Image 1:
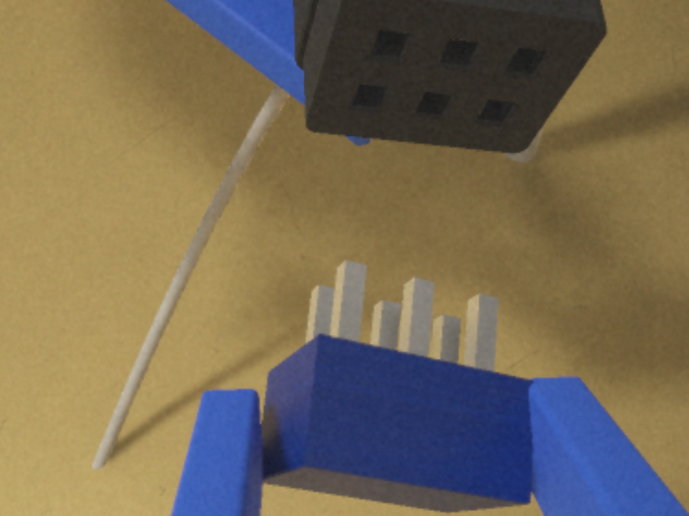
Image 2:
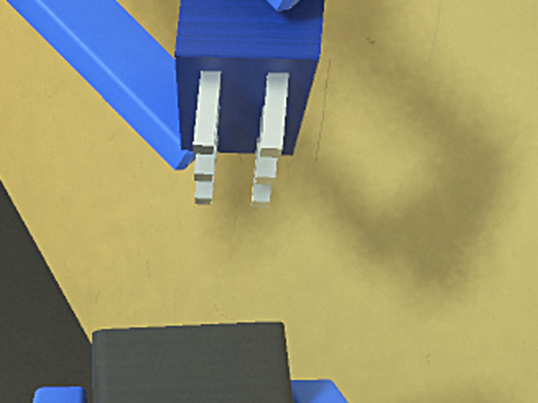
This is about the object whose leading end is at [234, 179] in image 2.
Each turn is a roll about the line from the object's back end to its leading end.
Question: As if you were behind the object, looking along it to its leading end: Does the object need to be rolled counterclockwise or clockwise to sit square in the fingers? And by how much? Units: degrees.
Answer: counterclockwise, 21 deg
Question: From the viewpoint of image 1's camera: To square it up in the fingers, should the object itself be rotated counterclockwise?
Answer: yes
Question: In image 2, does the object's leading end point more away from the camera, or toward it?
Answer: toward
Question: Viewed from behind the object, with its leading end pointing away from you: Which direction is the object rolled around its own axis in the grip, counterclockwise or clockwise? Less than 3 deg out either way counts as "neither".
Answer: clockwise
